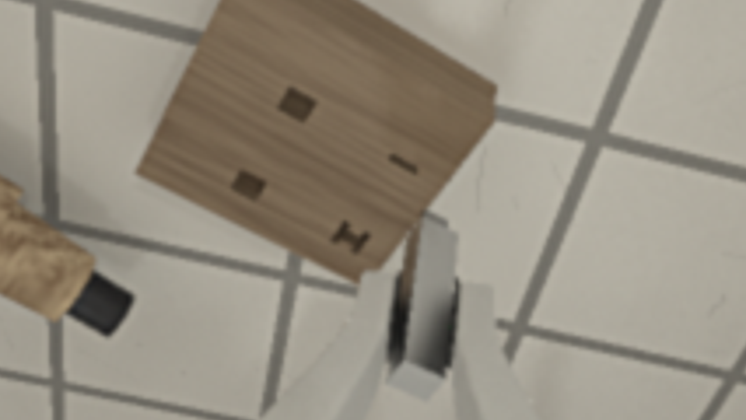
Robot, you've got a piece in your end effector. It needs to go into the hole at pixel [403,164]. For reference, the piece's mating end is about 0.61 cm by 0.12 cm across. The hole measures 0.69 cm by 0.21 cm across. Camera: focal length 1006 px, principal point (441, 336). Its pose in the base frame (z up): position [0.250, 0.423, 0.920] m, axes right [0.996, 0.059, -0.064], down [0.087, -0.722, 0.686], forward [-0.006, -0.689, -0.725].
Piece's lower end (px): (434, 216)
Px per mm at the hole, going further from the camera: 4.1
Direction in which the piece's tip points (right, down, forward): [0.06, -0.69, 0.72]
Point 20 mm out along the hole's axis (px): (394, 223)
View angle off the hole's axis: 34°
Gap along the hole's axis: 9.1 mm
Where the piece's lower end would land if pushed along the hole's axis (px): (437, 190)
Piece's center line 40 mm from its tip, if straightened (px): (418, 354)
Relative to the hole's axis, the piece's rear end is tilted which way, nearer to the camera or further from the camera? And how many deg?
0°
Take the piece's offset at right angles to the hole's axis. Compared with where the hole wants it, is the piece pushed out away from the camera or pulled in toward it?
Pushed out
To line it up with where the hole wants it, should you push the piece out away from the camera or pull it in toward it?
Pull in
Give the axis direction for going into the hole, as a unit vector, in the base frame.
[0.00, 0.00, -1.00]
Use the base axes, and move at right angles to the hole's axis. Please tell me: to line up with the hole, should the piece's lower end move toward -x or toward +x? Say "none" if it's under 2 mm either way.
-x
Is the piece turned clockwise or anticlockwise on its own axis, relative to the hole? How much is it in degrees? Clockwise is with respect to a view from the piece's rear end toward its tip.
Hard to tell from this view: probably between 3° clockwise and 30° anticlockwise. A closer look or another angle would help.
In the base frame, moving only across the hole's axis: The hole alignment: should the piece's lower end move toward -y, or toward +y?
+y
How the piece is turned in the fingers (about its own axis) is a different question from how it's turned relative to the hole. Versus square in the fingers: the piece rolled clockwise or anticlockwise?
Clockwise
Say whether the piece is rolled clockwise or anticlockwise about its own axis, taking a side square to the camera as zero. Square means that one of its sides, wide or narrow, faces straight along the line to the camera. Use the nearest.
Clockwise
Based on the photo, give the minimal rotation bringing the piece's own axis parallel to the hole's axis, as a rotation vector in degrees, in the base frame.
[0, 0, 0]
